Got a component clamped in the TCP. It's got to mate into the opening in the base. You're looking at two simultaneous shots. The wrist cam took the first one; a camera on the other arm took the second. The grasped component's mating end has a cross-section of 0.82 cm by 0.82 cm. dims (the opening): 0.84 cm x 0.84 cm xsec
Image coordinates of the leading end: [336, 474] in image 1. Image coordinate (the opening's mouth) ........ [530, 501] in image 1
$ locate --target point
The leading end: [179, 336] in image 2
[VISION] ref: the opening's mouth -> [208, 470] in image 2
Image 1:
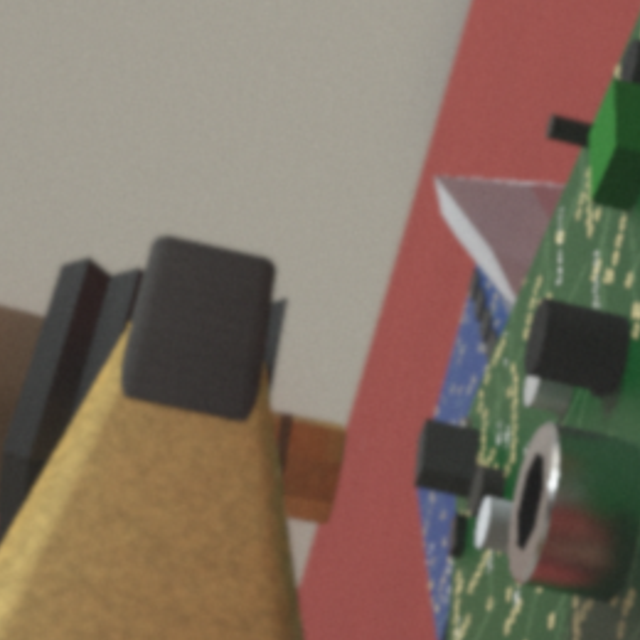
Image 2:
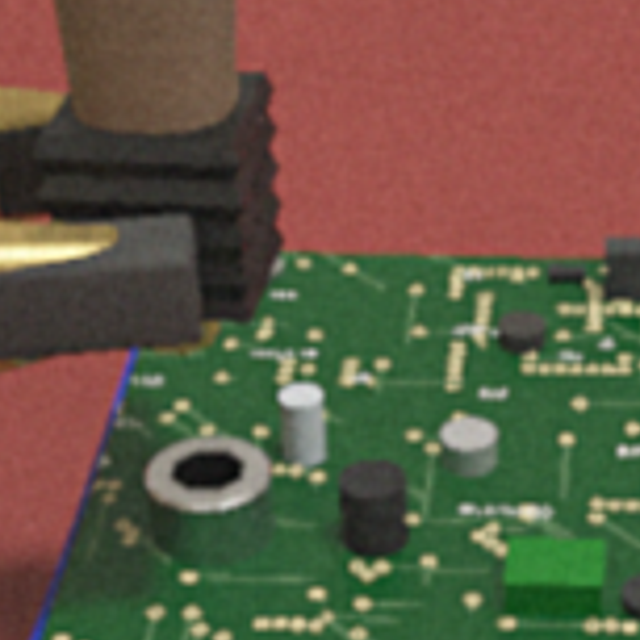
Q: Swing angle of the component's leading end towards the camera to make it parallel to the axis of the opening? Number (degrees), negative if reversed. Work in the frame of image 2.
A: -2

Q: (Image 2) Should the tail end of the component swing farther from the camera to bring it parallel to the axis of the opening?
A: no

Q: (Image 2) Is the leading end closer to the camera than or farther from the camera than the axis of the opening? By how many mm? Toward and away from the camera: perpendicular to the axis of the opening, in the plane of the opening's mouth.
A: 0.4 mm farther

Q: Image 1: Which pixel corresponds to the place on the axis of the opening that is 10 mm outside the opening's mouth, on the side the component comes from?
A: [421, 476]

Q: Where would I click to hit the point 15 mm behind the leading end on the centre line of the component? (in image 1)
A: [166, 441]

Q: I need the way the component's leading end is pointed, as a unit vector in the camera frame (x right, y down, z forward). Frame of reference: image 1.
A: [0.97, 0.21, 0.08]

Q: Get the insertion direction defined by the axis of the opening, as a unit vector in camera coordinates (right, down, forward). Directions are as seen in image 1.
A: [0.96, 0.24, 0.11]

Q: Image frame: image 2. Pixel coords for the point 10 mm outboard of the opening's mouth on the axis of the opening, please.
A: [200, 396]

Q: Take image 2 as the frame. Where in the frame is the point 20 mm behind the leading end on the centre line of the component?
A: [162, 167]

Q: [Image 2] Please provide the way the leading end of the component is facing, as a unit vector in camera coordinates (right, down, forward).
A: [0.01, 0.82, 0.58]

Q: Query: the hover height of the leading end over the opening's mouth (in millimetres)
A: 17.6

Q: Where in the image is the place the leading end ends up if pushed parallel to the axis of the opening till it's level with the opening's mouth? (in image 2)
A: [193, 469]

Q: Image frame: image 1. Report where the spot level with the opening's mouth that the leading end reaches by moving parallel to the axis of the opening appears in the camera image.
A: [529, 517]

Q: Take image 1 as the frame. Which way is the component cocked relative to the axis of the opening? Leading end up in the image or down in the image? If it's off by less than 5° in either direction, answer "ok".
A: ok

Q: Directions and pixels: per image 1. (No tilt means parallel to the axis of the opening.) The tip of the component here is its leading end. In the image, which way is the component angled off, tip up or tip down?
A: Tip up

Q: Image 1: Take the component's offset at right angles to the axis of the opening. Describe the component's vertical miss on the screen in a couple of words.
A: Too far down

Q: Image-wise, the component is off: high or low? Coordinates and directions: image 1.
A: Low
